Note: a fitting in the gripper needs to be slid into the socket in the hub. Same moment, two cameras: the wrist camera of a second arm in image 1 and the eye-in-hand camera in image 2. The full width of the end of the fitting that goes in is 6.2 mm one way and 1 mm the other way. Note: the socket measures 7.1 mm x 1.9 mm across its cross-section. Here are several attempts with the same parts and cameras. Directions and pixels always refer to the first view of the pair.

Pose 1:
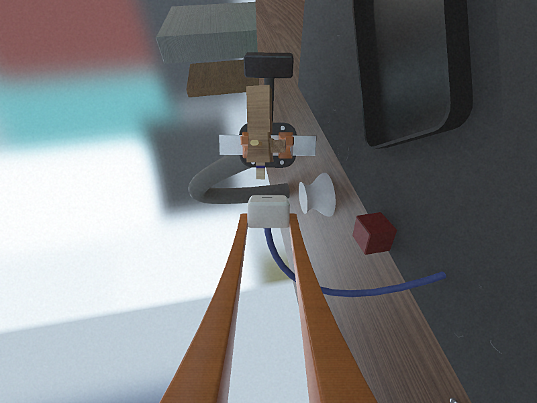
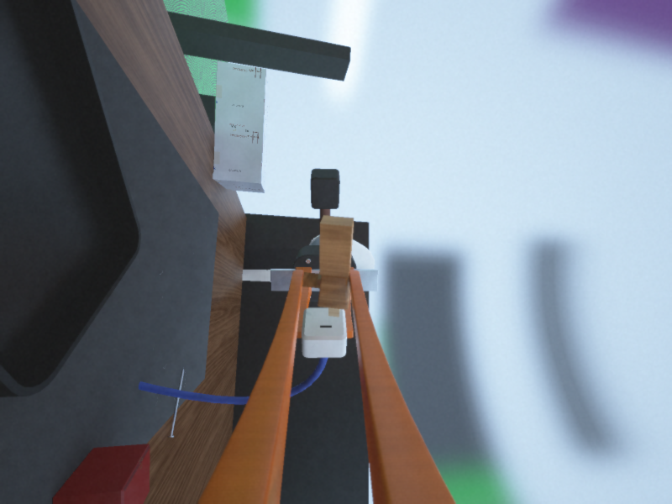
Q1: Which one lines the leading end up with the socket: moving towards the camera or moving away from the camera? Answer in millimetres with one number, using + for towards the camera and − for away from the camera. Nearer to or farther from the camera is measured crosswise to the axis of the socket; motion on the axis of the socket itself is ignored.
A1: 3.9
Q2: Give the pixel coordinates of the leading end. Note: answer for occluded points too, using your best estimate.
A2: [260, 179]
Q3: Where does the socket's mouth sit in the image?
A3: [266, 197]
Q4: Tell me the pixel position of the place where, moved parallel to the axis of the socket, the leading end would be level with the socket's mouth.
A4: [260, 196]

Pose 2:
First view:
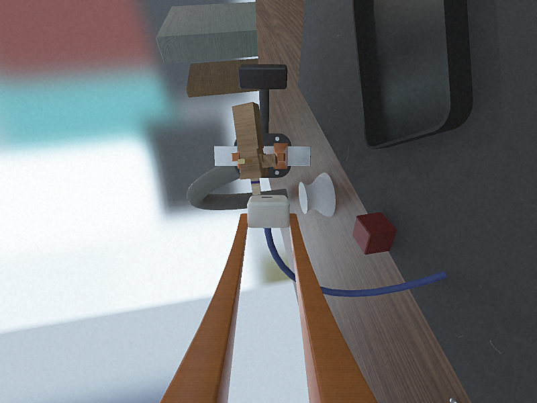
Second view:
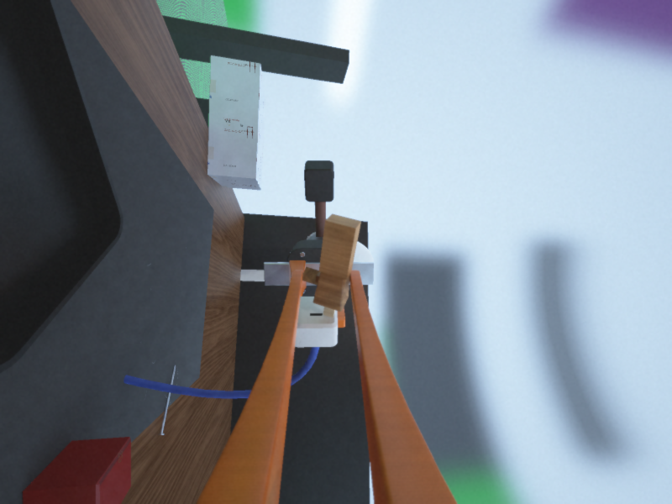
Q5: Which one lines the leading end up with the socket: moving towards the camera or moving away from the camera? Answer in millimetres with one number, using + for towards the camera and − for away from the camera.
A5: 3.0
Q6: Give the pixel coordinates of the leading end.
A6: [256, 194]
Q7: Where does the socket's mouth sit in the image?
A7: [266, 197]
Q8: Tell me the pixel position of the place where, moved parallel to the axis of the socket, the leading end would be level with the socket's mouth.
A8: [256, 196]

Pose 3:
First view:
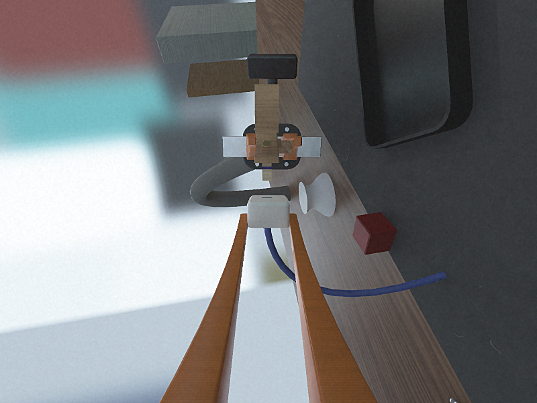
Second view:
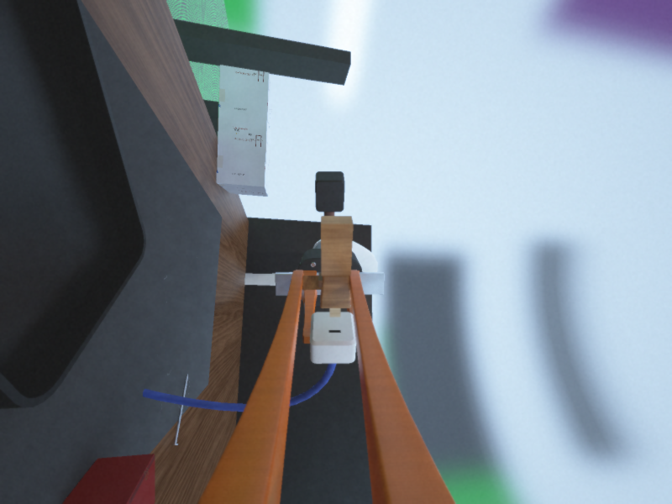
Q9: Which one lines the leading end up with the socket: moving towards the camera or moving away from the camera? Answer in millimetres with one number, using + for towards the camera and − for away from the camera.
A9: 0.0
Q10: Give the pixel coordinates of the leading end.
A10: [266, 180]
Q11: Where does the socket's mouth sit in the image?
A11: [266, 197]
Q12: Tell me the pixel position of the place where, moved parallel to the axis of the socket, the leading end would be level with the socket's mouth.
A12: [266, 197]

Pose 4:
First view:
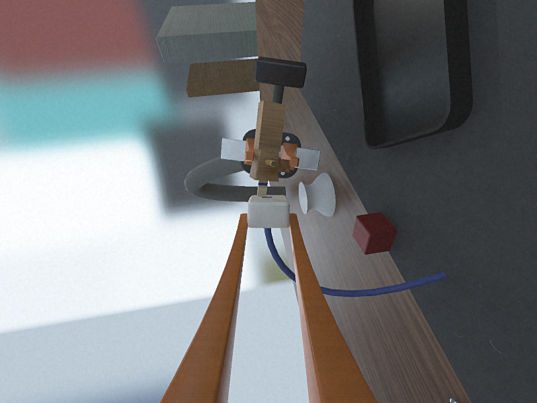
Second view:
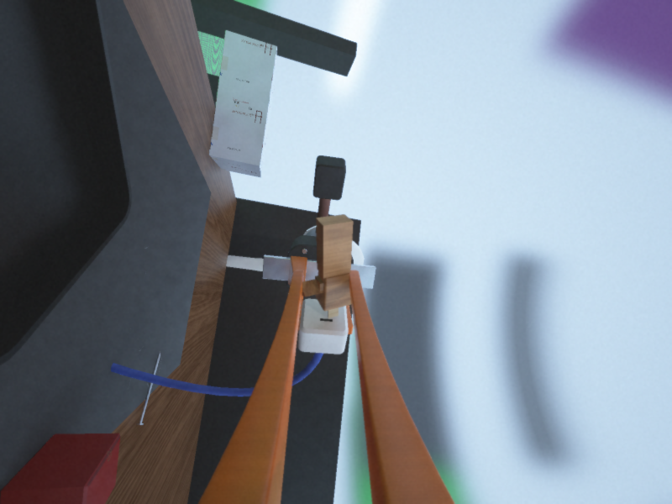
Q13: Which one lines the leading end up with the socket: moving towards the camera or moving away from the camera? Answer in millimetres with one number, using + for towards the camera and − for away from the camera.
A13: -2.4
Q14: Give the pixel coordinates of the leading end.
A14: [261, 196]
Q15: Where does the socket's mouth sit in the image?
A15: [266, 197]
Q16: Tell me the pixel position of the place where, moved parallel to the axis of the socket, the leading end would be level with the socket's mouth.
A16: [261, 197]

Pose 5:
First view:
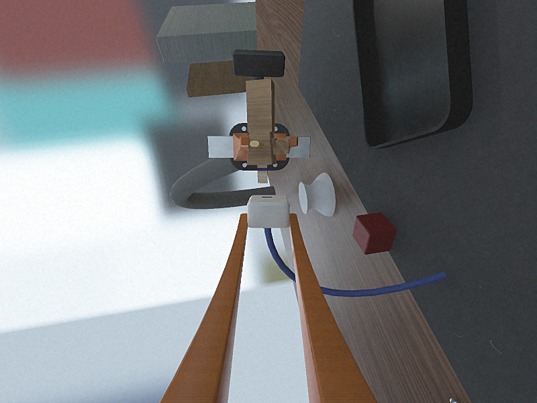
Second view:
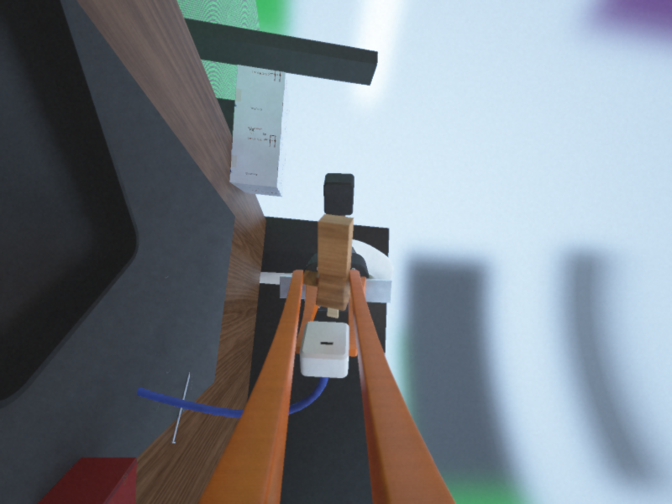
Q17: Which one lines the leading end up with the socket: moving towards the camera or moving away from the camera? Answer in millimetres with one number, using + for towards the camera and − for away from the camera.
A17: -9.7
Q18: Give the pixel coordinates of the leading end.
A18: [262, 183]
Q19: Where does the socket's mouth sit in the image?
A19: [266, 197]
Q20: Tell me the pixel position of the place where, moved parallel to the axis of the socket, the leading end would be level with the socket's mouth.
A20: [262, 199]

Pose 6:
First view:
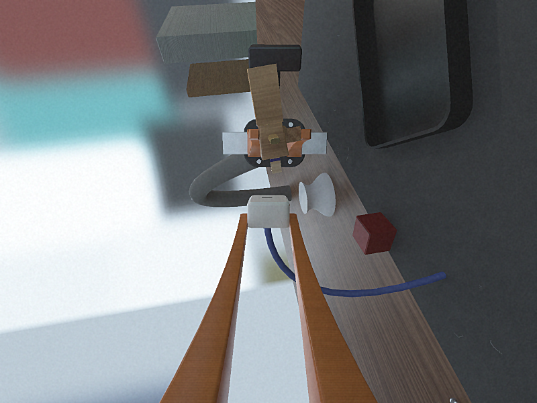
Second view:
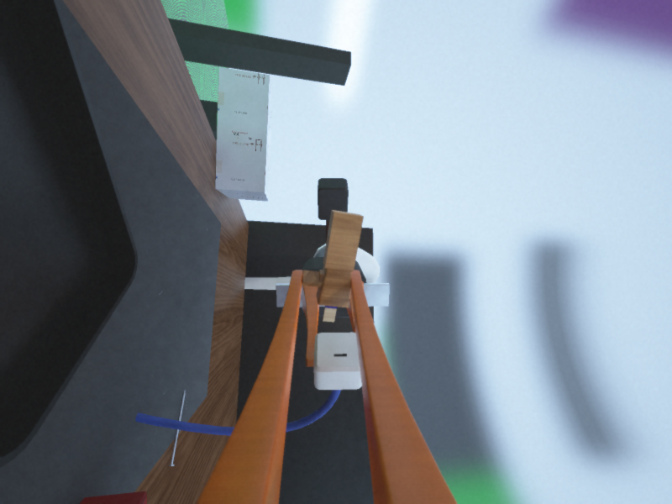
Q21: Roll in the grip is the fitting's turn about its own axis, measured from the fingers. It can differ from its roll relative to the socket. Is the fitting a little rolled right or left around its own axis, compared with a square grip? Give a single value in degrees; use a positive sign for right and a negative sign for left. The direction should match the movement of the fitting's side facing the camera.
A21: 6
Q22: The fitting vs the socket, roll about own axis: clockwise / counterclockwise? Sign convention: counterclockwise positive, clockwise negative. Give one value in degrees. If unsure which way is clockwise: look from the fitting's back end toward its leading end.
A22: 5
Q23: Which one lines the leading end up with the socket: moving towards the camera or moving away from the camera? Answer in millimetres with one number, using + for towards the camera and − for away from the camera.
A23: -7.8
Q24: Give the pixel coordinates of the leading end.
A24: [277, 172]
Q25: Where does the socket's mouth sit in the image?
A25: [266, 197]
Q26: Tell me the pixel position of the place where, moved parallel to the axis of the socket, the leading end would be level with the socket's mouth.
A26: [276, 199]
